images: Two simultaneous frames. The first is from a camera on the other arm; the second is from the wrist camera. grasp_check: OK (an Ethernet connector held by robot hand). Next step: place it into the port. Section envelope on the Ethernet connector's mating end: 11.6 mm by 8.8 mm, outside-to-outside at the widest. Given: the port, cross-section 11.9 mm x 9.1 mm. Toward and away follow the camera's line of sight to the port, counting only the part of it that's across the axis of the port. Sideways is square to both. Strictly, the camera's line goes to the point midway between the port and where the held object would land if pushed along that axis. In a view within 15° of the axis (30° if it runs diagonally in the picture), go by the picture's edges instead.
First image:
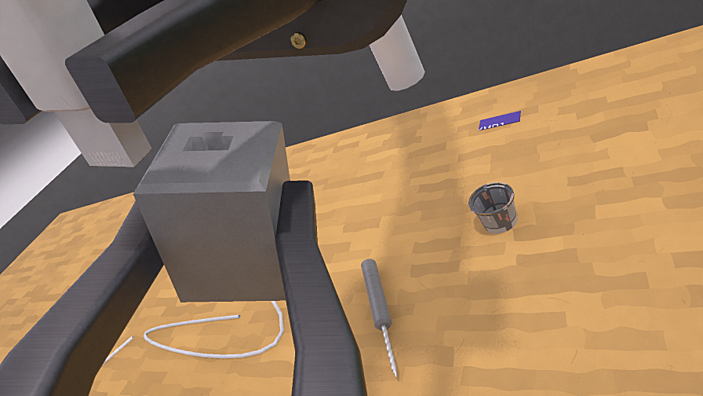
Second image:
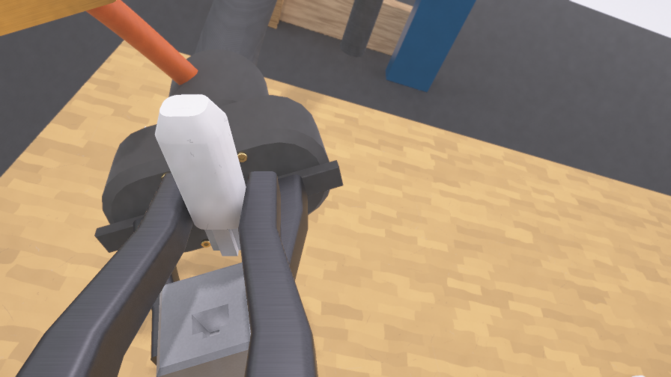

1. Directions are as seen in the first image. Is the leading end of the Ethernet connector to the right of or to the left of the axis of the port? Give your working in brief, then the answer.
Tip at x=121, y=157, port at x=208, y=143
Gap along the axis ≈ 9.2 mm
Pushed straight in, it lands at x=135, y=190
Its miss has a component of 84.0 px to the left
Scale that way ≈ 4.31 px/mm
Offset = 84.0 / 4.31 = 19.5 mm
So: Left
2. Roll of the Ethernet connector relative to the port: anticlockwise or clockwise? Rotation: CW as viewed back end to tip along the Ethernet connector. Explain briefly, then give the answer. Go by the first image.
Across its tip, its midline runs from x=108, y=170 to x=133, y=146
Matched to the port, that would run from x=113, y=170 to x=129, y=146
So it's rolled about 14° clockwise
So: Clockwise
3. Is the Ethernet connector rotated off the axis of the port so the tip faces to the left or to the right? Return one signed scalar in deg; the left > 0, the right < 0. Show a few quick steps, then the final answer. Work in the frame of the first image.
Tip at x=121, y=157
30 mm back along its center line: x=38, y=17
If it were straight, that would be at x=60, y=15
The difference has a component of 23.1 px to the left
At about 6.5 px/mm, that's 23.1 / 6.5 = 3.6 mm
Its back end leans asin(3.6 / 30) = 7° that way, so its tip points to the right
So: -7
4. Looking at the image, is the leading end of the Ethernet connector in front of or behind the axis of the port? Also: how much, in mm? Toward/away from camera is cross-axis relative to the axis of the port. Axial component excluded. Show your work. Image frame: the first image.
The first image: tip at x=121, y=157, port at x=208, y=143
The second image: tip at x=233, y=242, port at x=210, y=319
Let g be the gap along the axis, d the offset away from the first image's camera, and s the offset to the right in the first image
s ≈ -19.5 mm
In the first image it looks 0.9 mm out along the axis: 0.86 g + 0.5 d + 0.05 s = 0.9
In the second image it looks 13.4 mm out along the axis: 0.56 g - 0.83 d + 0.09 s = 13.4
Solving: g = 9.2 mm, d = -12.1 mm
So: In front, 12.1 mm
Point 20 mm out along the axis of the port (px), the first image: x=188, y=71
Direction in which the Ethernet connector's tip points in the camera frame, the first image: [0.16, 0.75, 0.64]
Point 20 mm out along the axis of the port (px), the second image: x=183, y=289
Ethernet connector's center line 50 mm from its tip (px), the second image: x=190, y=122
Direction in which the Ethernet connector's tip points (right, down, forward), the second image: [0.03, 0.68, 0.73]
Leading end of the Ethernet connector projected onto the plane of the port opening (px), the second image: x=241, y=257
